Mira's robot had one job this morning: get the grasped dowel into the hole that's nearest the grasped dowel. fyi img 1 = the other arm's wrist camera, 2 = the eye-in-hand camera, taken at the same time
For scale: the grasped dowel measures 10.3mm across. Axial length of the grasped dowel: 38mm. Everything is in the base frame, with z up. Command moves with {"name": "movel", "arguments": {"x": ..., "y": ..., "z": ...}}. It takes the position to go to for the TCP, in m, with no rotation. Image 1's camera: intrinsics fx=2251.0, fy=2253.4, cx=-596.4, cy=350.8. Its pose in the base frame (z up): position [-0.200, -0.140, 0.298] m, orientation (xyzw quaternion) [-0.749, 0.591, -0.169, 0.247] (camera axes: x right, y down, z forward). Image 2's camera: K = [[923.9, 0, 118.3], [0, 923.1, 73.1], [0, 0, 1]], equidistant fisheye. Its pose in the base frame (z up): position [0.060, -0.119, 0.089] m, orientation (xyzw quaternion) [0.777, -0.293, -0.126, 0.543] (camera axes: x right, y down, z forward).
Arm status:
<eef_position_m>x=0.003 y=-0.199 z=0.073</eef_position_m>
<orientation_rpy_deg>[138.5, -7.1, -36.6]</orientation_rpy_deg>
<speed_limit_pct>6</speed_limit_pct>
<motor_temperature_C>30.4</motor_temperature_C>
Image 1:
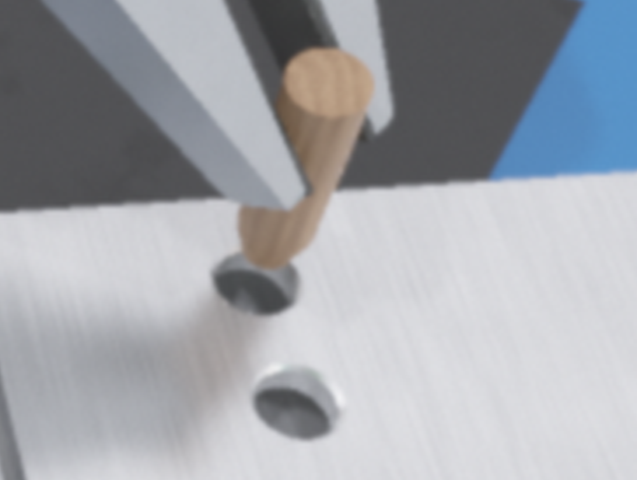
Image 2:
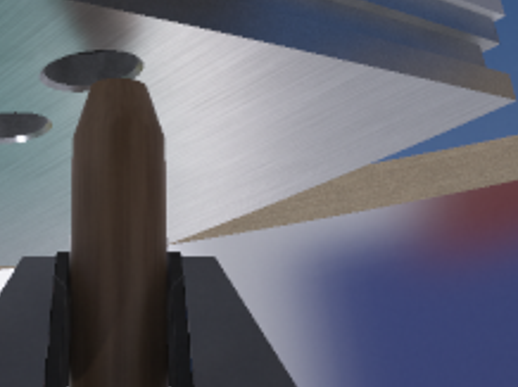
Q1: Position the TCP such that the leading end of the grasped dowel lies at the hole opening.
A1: {"name": "movel", "arguments": {"x": 0.000, "y": -0.199, "z": 0.070}}
